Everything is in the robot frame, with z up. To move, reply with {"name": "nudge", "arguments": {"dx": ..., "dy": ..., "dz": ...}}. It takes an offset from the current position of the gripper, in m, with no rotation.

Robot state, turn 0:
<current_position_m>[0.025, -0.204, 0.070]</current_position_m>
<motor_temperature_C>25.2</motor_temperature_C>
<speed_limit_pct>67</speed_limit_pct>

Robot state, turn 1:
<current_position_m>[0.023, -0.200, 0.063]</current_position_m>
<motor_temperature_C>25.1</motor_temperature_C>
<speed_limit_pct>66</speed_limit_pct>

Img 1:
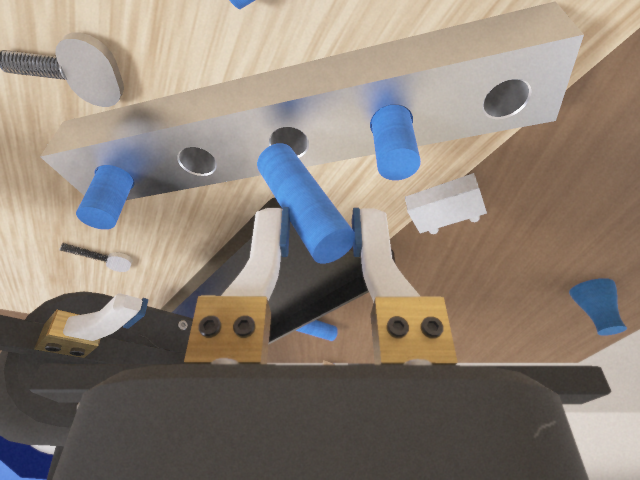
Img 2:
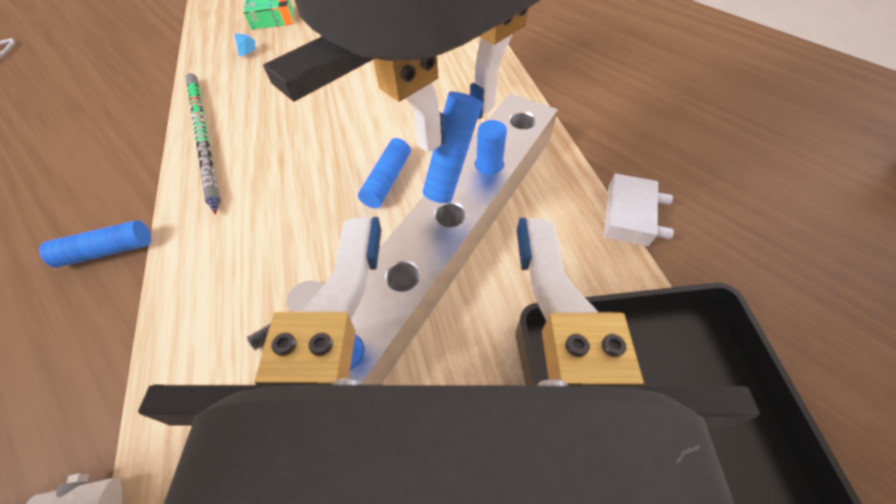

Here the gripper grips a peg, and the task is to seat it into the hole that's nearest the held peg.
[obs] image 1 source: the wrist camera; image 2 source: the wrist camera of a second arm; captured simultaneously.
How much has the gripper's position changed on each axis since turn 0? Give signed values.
[-0.002, 0.004, -0.007]
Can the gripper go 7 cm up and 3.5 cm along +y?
{"name": "nudge", "arguments": {"dx": 0.000, "dy": 0.035, "dz": 0.070}}
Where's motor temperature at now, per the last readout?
25.1 C
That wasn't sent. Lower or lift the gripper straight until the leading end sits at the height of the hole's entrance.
{"name": "nudge", "arguments": {"dx": 0.000, "dy": 0.000, "dz": -0.014}}
